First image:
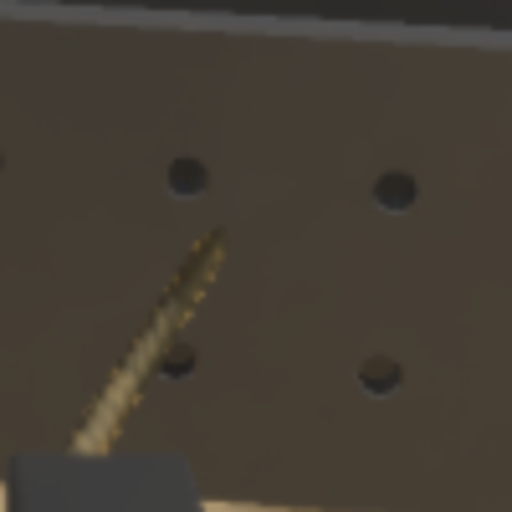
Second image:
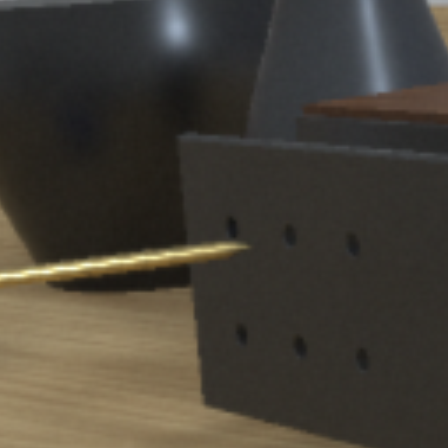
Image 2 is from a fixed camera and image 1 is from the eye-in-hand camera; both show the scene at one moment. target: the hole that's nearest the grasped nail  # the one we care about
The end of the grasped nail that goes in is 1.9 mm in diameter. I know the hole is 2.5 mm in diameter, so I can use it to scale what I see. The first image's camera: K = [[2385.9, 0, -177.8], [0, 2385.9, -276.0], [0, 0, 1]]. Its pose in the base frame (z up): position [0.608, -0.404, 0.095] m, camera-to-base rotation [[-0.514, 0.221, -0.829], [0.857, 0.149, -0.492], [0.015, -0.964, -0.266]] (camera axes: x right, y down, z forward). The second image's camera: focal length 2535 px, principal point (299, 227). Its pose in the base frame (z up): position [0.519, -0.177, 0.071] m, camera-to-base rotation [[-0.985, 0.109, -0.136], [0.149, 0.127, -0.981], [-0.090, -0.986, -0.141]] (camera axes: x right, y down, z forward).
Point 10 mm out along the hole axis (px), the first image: (191, 256)
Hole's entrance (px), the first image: (187, 178)
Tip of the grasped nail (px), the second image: (251, 246)
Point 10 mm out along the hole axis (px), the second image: (211, 250)
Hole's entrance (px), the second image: (289, 235)
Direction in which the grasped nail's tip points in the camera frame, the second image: [0.96, -0.12, 0.25]
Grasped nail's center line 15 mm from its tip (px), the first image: (149, 347)
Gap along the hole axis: 6.1 mm
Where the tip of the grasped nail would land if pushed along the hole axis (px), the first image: (220, 181)
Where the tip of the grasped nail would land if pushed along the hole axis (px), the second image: (298, 237)
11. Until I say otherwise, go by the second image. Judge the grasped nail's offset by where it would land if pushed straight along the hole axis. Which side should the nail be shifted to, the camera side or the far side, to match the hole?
The far side, 2.0 mm.
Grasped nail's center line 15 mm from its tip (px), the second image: (117, 263)
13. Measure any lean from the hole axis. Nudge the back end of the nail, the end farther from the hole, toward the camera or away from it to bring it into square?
Toward the camera
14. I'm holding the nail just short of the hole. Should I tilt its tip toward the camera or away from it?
Away from the camera.
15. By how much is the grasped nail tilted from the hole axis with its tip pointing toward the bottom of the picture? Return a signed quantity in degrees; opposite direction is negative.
3
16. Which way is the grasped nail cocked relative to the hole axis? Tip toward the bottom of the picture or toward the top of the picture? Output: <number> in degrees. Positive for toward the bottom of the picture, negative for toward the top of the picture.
3
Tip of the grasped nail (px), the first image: (224, 228)
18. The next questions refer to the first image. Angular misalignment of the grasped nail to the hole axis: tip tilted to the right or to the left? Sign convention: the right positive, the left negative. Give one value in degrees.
17
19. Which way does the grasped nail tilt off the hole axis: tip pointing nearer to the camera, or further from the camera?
Further
